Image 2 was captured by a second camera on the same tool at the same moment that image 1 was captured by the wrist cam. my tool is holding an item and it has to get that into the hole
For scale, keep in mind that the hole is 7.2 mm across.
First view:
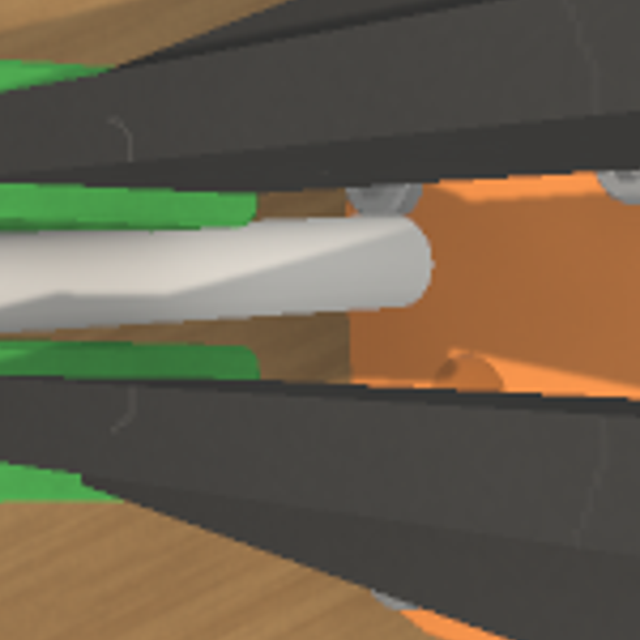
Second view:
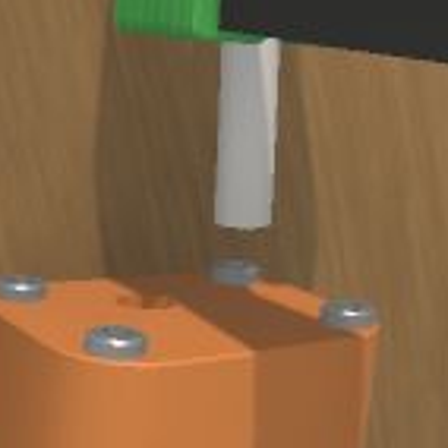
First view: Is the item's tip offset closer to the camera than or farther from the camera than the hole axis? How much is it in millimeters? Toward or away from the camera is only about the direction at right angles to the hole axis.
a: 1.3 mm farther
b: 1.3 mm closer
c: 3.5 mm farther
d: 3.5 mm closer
d
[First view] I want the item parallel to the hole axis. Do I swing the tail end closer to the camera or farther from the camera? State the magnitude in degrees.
0°
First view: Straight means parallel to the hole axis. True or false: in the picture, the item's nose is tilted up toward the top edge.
True
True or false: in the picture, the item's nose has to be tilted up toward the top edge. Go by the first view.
False
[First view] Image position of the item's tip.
(394, 260)
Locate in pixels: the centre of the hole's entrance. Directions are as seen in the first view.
(468, 400)
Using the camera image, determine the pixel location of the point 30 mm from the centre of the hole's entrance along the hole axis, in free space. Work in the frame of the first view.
(145, 410)
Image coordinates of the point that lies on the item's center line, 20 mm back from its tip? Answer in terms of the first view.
(174, 273)
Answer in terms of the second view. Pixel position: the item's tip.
(242, 221)
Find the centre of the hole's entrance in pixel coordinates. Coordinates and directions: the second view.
(144, 302)
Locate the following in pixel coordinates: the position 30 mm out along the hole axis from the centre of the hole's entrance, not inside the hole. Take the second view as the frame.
(164, 51)
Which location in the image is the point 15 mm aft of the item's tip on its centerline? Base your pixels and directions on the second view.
(248, 98)
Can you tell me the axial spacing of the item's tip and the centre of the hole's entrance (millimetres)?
9.9
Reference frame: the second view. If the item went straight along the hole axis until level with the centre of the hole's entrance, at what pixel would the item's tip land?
(234, 301)
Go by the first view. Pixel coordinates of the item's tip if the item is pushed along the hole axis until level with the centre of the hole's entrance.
(497, 260)
